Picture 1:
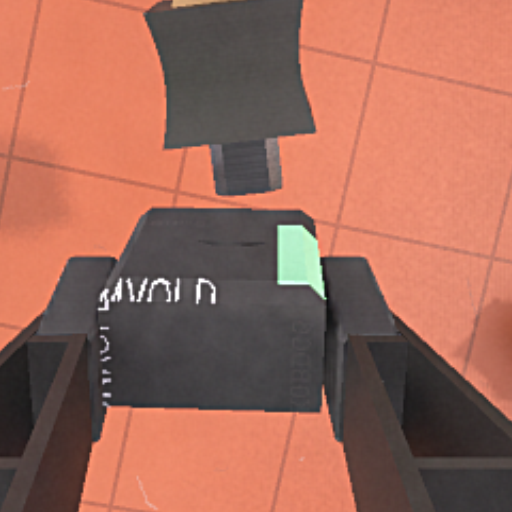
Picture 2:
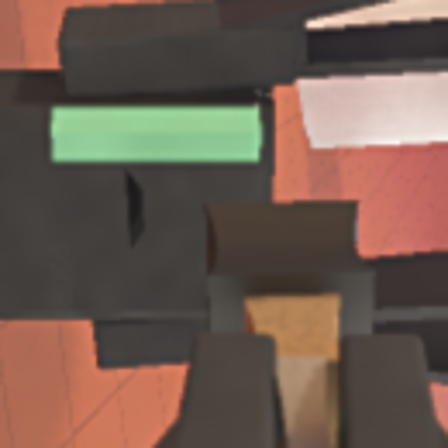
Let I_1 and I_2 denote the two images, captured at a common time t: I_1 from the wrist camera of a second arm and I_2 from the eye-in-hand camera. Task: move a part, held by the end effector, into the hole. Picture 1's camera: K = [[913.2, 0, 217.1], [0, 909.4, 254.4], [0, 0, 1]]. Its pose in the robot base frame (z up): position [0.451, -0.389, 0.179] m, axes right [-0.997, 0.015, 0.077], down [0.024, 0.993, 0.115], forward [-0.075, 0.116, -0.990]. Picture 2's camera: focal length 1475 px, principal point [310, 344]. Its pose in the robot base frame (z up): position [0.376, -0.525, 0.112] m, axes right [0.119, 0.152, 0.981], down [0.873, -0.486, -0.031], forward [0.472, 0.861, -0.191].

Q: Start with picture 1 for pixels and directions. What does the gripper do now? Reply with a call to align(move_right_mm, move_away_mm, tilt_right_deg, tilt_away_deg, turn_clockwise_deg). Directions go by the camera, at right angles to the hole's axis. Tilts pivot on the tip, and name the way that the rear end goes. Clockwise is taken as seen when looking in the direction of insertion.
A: align(-1.9, 15.8, 7, 1, 1)
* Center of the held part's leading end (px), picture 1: [249, 193]
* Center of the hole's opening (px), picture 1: [232, 243]
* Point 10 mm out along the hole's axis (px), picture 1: [233, 169]
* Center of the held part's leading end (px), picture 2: [277, 228]
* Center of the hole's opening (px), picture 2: [135, 210]
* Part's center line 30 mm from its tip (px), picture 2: [298, 399]
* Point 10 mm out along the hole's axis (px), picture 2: [130, 246]
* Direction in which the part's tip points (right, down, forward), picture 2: [-0.08, -0.58, 0.81]
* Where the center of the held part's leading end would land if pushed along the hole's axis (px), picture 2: [274, 190]
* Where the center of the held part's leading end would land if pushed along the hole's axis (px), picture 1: [248, 286]
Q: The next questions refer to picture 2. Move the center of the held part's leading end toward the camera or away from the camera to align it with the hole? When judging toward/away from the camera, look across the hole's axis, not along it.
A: Away
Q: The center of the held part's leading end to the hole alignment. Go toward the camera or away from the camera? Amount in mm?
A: Away, 3.0 mm
